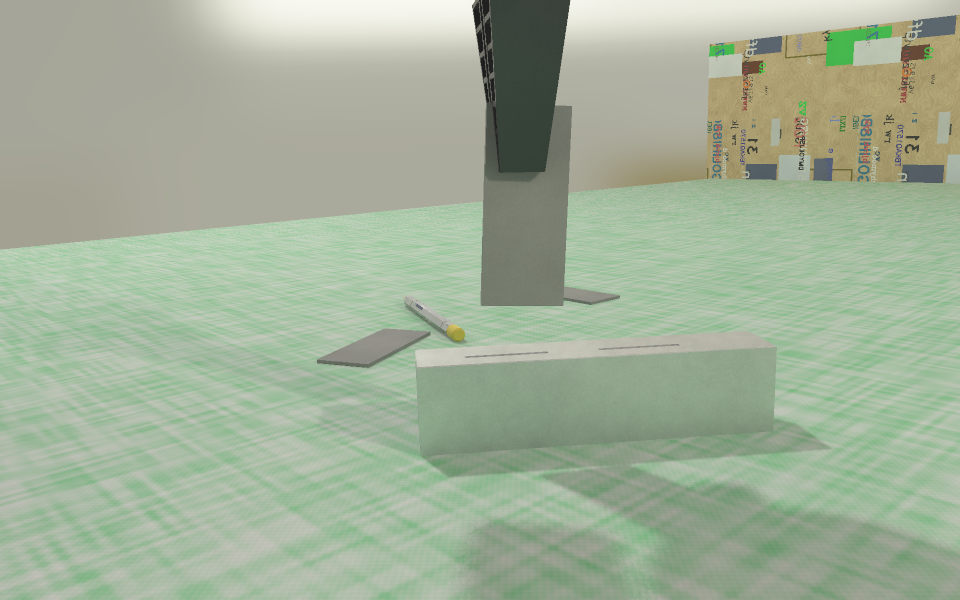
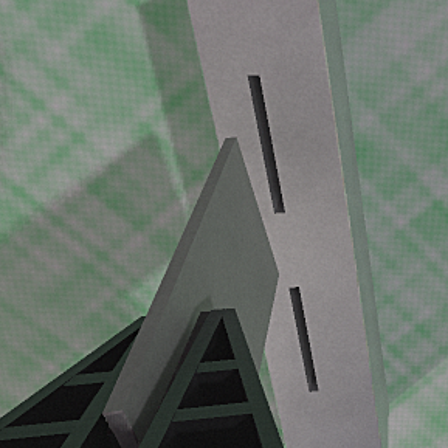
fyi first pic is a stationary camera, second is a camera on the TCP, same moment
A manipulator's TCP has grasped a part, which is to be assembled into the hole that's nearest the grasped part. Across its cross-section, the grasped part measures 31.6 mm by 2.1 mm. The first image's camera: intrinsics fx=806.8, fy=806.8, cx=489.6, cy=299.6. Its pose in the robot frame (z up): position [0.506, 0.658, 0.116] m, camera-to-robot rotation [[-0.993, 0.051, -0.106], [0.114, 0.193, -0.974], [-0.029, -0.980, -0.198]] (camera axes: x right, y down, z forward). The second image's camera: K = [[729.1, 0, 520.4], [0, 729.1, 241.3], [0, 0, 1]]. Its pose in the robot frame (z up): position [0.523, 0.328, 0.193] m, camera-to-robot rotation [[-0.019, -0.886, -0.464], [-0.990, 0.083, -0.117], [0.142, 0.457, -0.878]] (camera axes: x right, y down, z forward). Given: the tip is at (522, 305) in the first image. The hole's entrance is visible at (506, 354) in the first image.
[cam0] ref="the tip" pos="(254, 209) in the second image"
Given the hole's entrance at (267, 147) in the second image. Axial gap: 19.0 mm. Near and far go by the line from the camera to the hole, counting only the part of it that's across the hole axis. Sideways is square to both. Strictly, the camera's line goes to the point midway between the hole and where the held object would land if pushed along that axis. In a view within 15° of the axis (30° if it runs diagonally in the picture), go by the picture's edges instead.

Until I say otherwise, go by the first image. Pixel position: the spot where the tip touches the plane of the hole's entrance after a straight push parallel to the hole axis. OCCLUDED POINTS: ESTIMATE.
(523, 354)
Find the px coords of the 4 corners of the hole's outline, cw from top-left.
(464, 356), (547, 351), (548, 353), (465, 358)
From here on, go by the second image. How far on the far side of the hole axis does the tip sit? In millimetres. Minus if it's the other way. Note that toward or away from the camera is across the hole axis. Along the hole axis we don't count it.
5.7
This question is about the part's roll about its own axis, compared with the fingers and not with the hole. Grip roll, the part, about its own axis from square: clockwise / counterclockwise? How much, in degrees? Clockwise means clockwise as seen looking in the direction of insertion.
4° counterclockwise
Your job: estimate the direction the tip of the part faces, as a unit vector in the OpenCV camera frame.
[-0.17, -0.51, 0.84]
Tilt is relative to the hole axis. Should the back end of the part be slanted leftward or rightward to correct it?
It should be slanted leftward.
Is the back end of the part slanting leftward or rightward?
It slants rightward.
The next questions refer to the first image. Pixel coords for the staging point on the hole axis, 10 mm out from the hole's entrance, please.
(505, 329)
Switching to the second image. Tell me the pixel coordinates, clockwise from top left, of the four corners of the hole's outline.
(247, 75), (259, 74), (285, 212), (274, 213)
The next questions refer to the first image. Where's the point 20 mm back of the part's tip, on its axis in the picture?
(524, 252)
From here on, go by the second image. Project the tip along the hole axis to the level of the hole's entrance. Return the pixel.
(269, 174)
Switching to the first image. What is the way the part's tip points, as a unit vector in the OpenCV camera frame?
[-0.03, 0.99, 0.17]
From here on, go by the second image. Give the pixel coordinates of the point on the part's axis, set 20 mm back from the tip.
(238, 262)
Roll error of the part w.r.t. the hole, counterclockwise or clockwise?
counterclockwise
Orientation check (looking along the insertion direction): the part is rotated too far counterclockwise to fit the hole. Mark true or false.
True
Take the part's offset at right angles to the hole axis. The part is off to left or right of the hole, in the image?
Right
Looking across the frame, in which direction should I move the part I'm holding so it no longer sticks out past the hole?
To the left.
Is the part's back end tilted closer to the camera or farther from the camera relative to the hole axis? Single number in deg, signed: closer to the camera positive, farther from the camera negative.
-2
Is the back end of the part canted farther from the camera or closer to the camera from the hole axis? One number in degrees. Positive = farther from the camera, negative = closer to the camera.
2
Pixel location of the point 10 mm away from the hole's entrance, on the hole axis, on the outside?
(259, 163)
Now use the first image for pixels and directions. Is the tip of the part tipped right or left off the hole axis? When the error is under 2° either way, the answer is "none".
left
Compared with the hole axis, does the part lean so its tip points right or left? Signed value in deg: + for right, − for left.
-3
